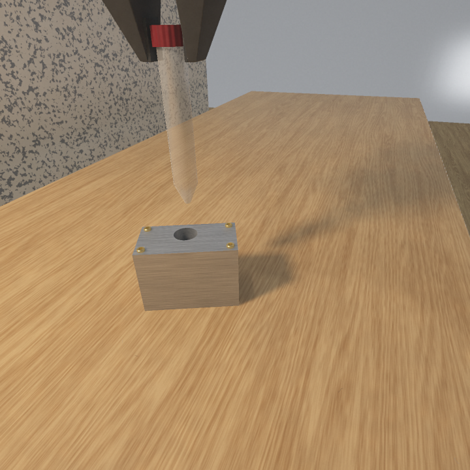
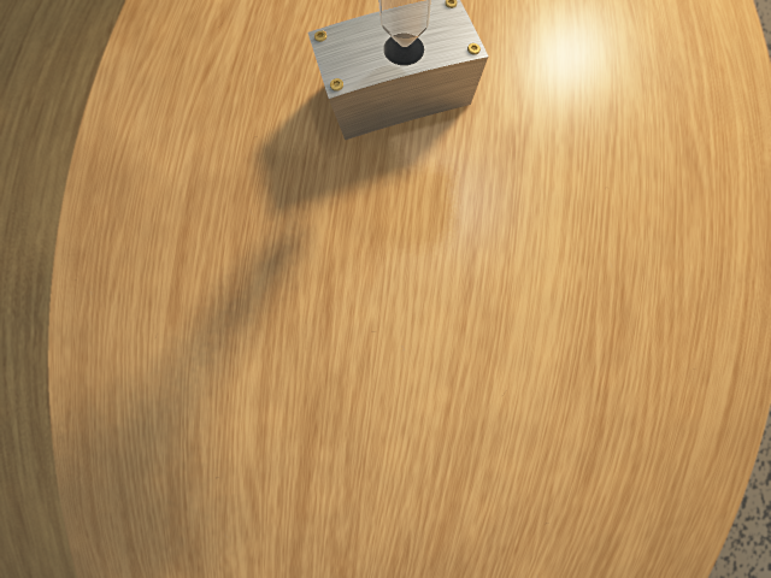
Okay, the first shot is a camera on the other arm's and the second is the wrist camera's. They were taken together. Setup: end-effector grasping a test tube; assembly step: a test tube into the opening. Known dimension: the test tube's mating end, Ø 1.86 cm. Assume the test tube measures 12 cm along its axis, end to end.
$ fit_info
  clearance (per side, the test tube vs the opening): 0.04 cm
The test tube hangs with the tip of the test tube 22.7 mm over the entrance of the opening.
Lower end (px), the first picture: (187, 202)
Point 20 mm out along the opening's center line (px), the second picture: (403, 25)
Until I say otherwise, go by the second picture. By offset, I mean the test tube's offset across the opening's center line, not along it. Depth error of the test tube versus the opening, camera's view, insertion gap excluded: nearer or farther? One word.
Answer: nearer
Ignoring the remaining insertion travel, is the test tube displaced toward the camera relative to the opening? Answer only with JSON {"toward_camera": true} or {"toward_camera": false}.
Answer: {"toward_camera": true}
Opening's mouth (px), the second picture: (403, 49)
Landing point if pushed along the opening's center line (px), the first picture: (190, 226)
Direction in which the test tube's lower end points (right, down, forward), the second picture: [0.04, 0.00, 1.00]
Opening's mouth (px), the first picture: (185, 233)
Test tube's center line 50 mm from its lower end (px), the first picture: (181, 140)
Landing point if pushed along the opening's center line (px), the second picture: (404, 68)
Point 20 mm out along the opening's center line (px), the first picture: (183, 212)
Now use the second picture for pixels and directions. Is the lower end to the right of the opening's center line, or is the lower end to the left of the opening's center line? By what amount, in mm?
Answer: Right, 0.4 mm
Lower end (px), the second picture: (404, 42)
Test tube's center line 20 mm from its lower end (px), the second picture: (404, 14)
